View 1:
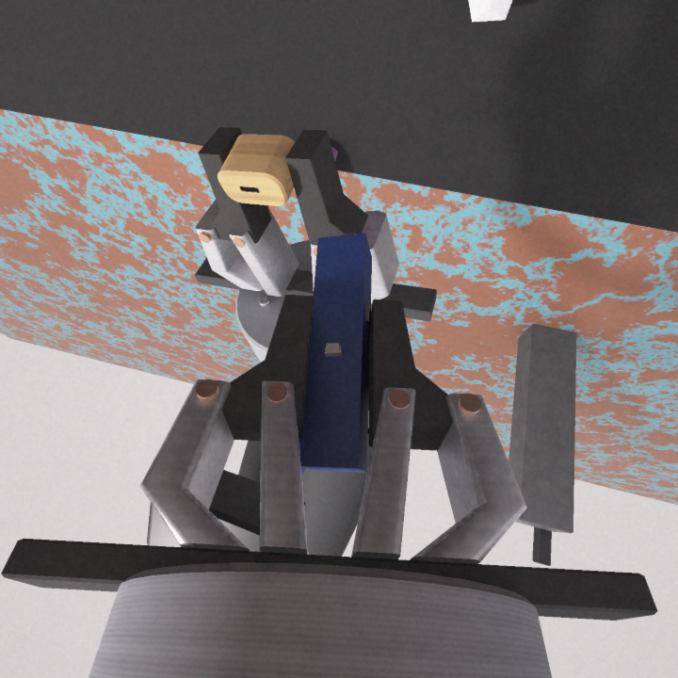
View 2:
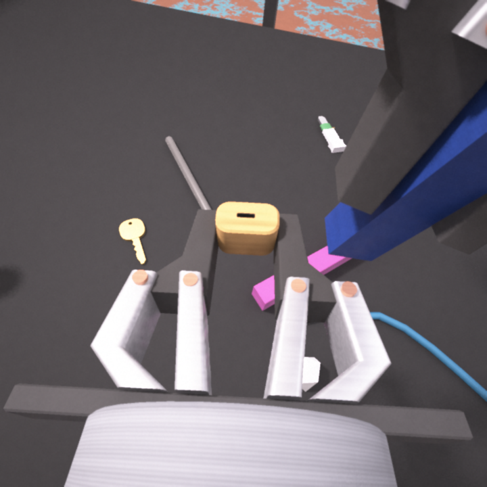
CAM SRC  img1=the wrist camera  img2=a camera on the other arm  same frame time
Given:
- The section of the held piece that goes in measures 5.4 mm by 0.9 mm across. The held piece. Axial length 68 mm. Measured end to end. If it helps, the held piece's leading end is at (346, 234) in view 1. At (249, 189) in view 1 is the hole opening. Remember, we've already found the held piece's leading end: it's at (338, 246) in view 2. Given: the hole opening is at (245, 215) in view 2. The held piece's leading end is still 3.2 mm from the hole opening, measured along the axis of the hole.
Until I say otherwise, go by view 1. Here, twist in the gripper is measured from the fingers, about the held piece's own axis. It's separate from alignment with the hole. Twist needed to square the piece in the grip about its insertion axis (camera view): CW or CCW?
CW

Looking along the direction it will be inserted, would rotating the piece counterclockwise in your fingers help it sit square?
No
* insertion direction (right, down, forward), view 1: [0.29, -0.89, 0.37]
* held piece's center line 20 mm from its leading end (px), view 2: (381, 213)

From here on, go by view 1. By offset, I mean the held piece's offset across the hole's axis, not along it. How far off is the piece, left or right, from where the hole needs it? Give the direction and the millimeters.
32 mm right
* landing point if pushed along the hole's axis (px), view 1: (349, 226)

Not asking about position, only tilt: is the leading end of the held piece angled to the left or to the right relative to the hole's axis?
left

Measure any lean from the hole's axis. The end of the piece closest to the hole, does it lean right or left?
It leans left.
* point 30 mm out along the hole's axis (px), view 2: (249, 146)
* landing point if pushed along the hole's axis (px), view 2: (335, 250)
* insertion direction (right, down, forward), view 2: [-0.02, 0.50, 0.87]
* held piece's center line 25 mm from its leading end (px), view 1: (342, 308)
